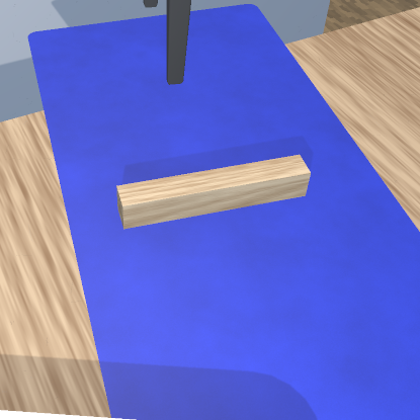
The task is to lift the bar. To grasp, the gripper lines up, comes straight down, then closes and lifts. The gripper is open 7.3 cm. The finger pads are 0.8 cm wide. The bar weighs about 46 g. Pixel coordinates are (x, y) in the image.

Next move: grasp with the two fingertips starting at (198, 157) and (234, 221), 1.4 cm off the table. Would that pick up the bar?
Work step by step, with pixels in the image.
Way in: clear.
The fingers overlap it by 1.1 cm from their tips.
Width at the pads: 2.1 cm
Once gripped, the pads press on it head-on.
Weight: about 46 g
Center of mass: (213, 191), 0.2 cm horizontally from the middle of where it's gripped
The pads can hold that.
Answer: Yes
